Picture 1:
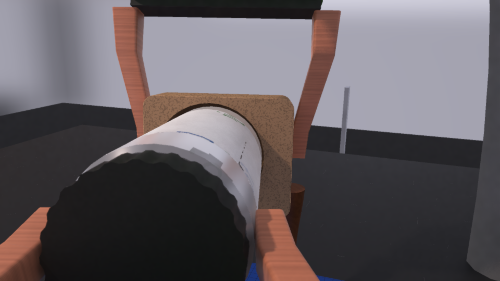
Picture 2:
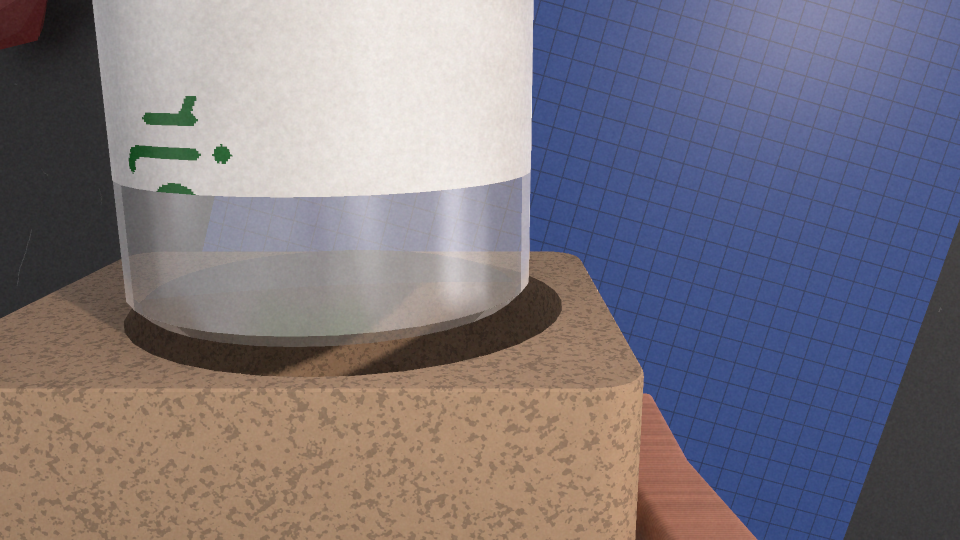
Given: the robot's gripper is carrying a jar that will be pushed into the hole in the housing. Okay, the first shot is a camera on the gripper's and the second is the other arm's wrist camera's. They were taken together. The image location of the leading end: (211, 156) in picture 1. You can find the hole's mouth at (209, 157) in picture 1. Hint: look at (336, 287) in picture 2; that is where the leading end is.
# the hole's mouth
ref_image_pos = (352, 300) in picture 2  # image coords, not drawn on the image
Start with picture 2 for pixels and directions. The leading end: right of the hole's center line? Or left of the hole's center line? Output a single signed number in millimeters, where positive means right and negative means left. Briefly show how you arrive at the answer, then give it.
Leading end at (336, 287), hole at (352, 300)
Gap along the axis ≈ 2.5 mm
Pushed straight in, it lands at (337, 303)
Its miss has a component of 15.1 px left
Scale that way ≈ 6.4 px/mm
Offset = 15.1 / 6.4 = 2.4 mm
=> -2.4
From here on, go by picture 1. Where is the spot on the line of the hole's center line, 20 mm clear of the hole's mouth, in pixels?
(203, 165)
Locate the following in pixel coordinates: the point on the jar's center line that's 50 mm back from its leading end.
(197, 178)
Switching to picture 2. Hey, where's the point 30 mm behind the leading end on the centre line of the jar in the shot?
(327, 91)
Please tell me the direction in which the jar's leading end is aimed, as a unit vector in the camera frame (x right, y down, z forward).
[0.00, 0.97, 0.24]
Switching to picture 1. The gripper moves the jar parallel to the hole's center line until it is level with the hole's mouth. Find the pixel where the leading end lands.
(212, 155)
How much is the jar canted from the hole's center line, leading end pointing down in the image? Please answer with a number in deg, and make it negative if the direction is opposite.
0
